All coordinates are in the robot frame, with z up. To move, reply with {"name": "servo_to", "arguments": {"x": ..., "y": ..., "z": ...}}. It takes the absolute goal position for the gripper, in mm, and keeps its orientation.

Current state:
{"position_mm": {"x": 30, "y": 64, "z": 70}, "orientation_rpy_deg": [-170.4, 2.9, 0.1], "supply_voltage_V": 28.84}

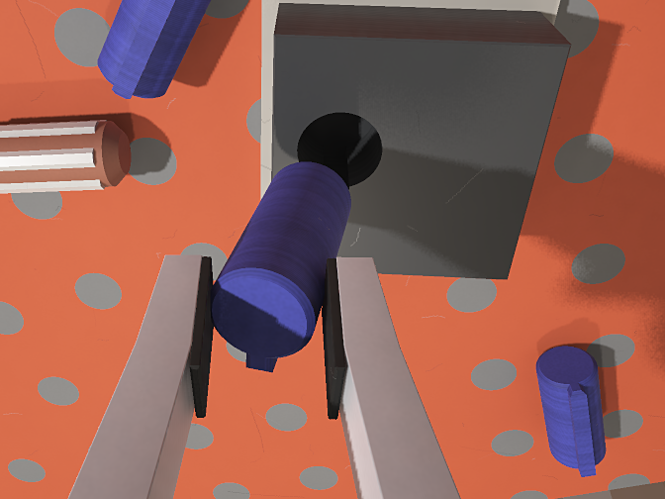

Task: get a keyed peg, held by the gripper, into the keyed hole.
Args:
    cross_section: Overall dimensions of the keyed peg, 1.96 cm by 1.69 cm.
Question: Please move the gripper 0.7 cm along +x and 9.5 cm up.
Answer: {"name": "servo_to", "arguments": {"x": 37, "y": 64, "z": 165}}
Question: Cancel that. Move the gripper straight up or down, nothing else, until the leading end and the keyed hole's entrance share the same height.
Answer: {"name": "servo_to", "arguments": {"x": 30, "y": 64, "z": 58}}
